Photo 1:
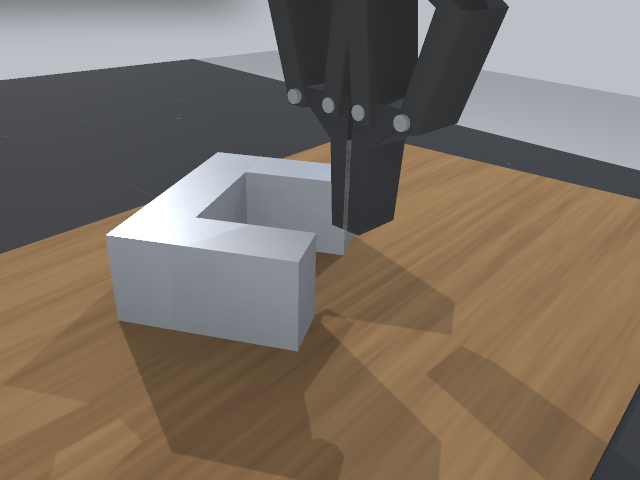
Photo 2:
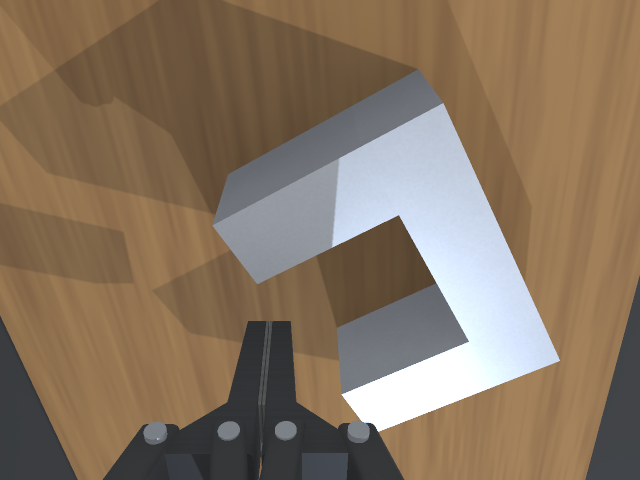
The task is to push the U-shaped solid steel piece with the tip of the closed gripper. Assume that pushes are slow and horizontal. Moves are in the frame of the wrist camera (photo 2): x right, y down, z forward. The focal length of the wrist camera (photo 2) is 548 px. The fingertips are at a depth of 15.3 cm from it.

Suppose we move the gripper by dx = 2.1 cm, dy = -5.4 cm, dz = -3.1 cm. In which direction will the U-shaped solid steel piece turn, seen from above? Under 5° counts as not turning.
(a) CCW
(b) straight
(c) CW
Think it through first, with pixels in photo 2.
The push goes from (270, 346) to (354, 131).
In photo 2, it goes mostly up.
The center of mass is at (410, 258). Projected to the push's height, it's at (417, 279).
The push's line passes left of the center of mass.
Pushing up, left of the center of mass, turns it clockwise.
Answer: c
